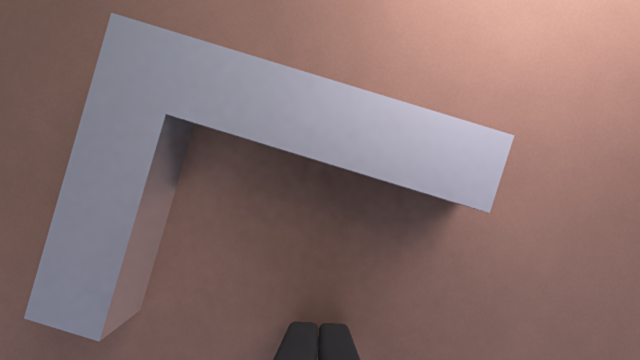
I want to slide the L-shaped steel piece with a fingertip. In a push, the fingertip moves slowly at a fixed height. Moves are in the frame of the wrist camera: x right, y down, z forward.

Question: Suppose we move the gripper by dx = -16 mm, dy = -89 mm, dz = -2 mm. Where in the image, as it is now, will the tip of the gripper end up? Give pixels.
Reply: (267, 67)

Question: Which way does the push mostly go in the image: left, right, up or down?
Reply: up

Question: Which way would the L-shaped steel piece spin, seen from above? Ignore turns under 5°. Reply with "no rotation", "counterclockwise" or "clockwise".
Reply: counterclockwise

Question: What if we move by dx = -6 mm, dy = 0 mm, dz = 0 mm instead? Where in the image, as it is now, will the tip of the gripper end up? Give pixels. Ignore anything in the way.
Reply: (299, 339)
